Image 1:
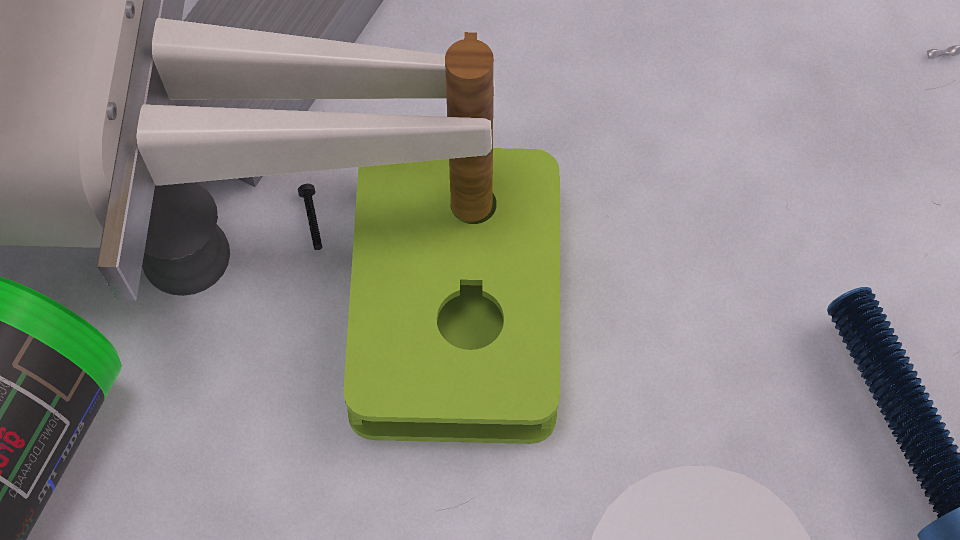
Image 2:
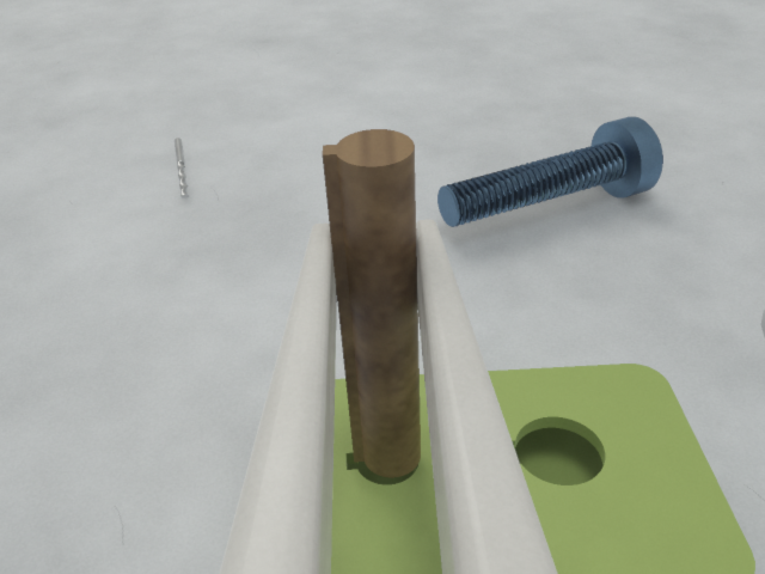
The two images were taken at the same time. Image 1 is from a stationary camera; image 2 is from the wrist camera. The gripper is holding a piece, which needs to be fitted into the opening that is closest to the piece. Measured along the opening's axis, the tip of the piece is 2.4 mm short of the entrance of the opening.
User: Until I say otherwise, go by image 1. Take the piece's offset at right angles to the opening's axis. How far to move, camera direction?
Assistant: 1 mm away from the camera.
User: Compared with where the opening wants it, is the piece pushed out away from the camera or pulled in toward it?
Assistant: Pulled in
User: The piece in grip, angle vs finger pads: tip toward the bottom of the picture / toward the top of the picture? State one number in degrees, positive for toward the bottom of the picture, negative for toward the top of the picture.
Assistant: 1.2
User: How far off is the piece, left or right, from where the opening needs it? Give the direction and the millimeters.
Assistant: 1 mm left
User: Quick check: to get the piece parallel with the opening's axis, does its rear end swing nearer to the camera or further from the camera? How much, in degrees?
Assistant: Nearer, 1.2°
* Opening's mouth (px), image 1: (473, 203)
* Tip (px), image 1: (471, 203)
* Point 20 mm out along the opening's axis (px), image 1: (473, 172)
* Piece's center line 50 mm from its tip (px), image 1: (470, 117)
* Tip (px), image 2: (392, 454)
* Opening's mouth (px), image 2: (387, 459)
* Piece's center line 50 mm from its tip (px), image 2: (382, 284)
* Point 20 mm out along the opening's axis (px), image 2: (385, 399)
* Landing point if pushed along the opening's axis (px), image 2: (392, 460)
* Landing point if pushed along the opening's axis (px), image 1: (471, 206)
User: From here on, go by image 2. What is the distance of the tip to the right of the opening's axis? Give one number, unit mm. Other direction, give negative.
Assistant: 1
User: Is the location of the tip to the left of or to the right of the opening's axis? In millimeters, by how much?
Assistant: Right, 1 mm
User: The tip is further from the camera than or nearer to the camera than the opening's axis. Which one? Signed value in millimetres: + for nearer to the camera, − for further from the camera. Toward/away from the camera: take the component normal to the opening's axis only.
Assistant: 1
